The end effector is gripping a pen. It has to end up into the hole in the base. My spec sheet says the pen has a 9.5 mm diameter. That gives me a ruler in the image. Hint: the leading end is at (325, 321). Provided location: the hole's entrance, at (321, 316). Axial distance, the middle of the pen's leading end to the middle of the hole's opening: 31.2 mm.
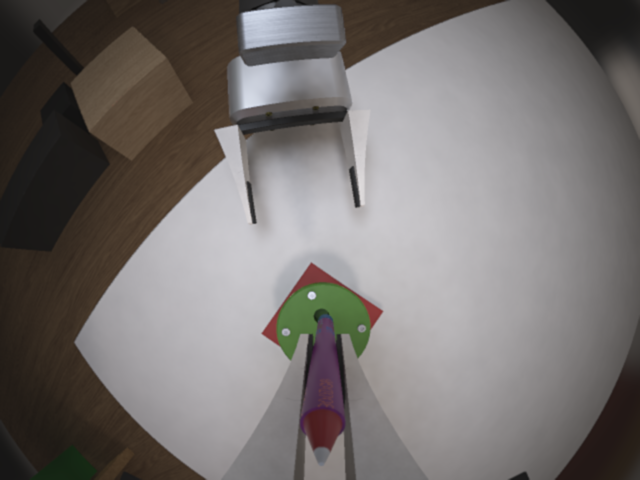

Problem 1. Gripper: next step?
Tilt the pen's rear end 3 degrees right, pivoting on its leading end. Shift the pen 0.001 m left and 0.002 m down in the image. Then push it straight in.
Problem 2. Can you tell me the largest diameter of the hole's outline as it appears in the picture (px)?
16 px
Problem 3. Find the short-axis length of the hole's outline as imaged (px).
15 px
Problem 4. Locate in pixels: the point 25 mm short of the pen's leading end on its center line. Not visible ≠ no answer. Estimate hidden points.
(325, 330)
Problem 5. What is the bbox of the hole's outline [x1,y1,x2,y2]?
[313, 308, 329, 324]
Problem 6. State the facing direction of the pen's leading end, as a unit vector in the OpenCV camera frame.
[0.01, 0.13, 0.99]
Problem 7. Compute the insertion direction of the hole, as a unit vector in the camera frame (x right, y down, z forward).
[-0.05, 0.13, 0.99]
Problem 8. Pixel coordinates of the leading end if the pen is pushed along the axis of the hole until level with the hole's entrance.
(323, 313)
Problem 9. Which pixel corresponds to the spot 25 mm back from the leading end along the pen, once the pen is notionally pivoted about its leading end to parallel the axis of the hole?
(328, 330)
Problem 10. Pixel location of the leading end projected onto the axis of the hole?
(323, 324)
